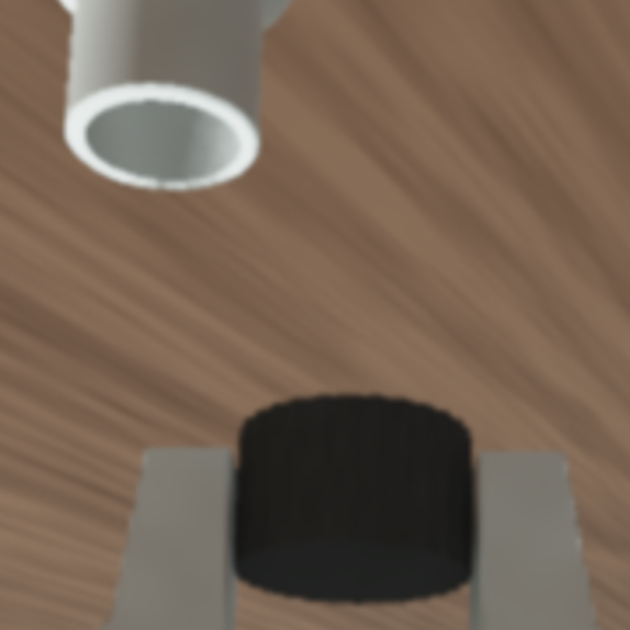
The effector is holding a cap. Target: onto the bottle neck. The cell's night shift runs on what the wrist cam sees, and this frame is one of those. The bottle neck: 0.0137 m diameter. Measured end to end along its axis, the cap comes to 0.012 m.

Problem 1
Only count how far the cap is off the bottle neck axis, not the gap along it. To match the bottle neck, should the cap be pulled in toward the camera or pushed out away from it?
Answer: Pulled in
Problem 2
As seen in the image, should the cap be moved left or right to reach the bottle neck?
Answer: Left
